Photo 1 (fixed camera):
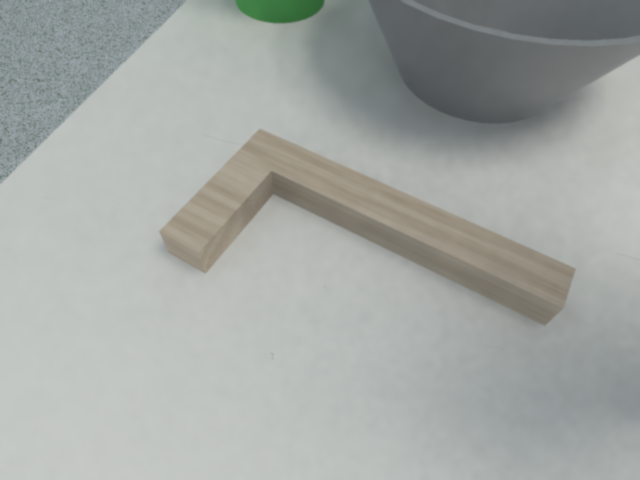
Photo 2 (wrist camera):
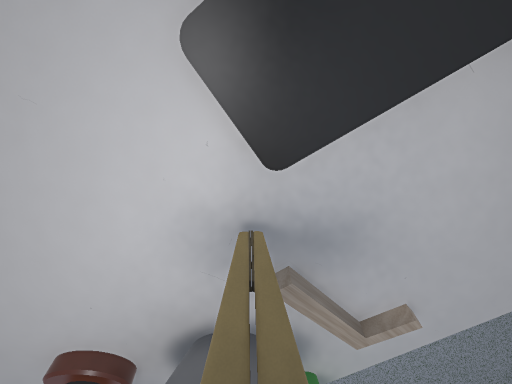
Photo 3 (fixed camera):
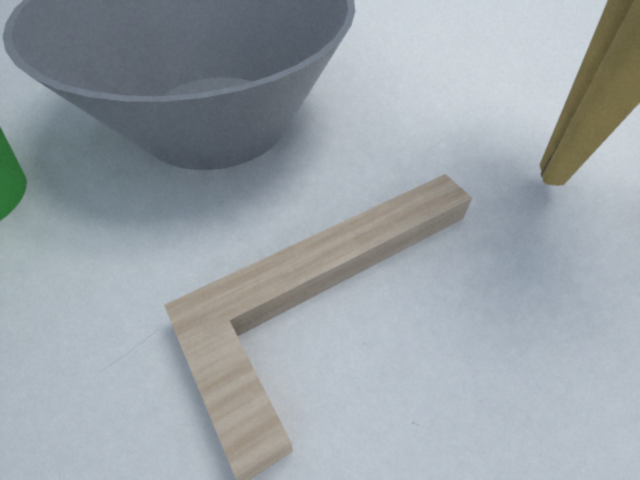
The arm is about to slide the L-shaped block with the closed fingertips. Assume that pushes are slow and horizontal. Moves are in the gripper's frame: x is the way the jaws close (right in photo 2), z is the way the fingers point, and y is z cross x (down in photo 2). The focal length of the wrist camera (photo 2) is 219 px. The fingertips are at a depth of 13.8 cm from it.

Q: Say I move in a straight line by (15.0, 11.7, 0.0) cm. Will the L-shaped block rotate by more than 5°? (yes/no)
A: yes

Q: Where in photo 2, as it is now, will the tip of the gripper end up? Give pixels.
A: (411, 320)

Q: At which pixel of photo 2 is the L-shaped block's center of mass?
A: (344, 316)
